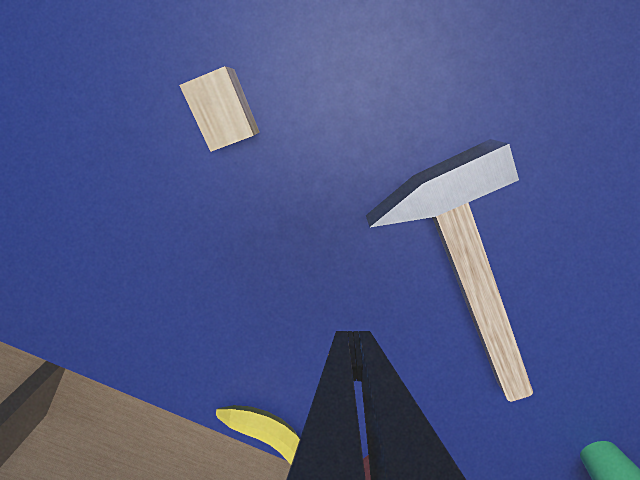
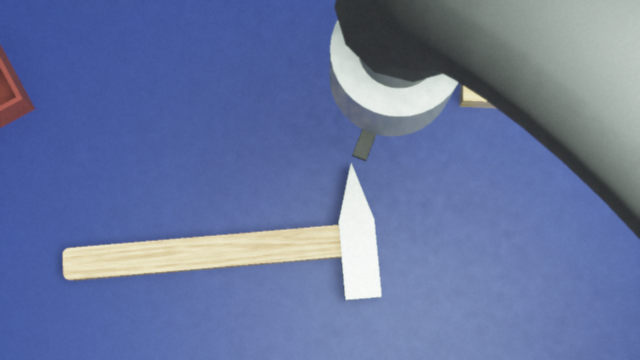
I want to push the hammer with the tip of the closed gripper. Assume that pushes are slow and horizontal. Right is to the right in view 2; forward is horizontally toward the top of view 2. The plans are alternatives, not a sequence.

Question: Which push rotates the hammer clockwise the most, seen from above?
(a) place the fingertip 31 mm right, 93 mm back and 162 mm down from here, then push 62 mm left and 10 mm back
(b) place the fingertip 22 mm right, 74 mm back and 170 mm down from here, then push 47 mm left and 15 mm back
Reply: (a)

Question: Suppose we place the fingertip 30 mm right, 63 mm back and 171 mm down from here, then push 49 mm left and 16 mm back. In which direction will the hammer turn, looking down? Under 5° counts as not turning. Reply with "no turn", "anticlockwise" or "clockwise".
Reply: anticlockwise

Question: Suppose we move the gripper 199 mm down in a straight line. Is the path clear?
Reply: No.

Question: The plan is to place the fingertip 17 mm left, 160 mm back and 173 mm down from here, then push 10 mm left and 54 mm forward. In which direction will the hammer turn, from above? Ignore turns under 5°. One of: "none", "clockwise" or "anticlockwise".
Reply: none
